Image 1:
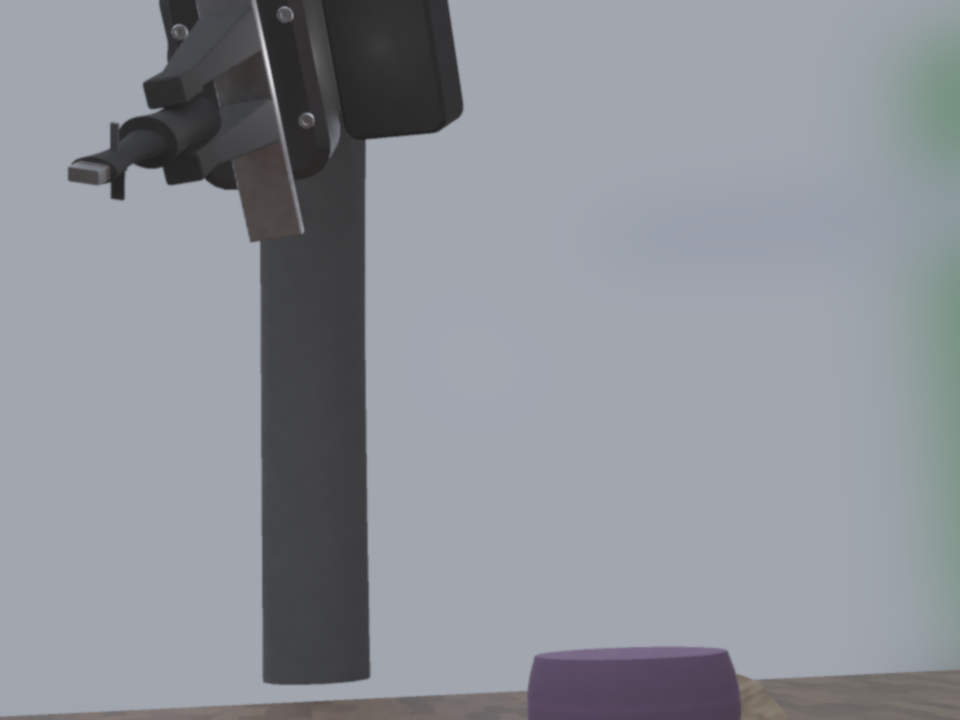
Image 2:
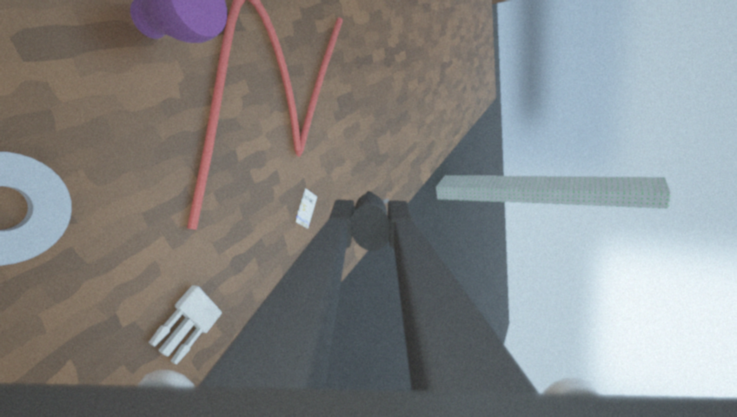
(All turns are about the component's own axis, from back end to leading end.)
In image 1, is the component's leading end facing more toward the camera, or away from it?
toward
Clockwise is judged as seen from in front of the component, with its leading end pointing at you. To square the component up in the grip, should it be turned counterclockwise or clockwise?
counterclockwise
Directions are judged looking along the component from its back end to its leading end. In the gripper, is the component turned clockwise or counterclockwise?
counterclockwise
